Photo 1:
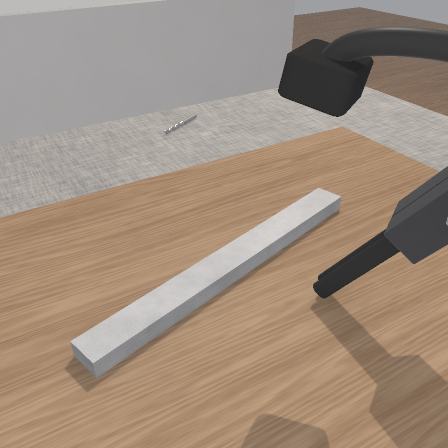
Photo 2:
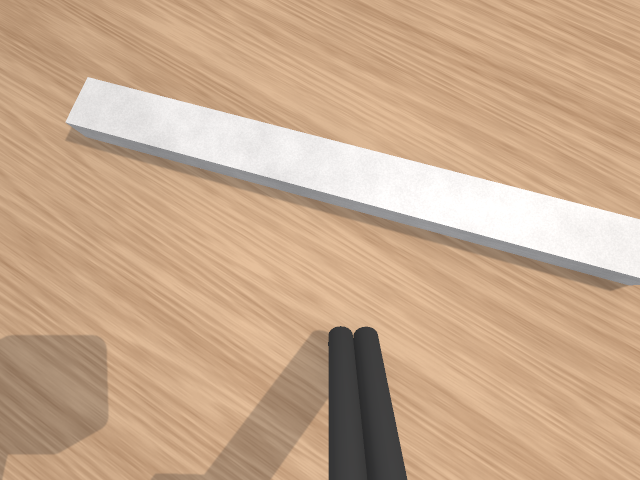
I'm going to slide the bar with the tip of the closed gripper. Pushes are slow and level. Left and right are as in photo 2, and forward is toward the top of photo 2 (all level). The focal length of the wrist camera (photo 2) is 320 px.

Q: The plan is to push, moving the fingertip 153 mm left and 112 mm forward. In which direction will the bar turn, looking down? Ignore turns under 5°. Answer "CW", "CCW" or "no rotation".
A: no rotation

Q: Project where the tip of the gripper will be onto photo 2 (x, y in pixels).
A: (41, 104)
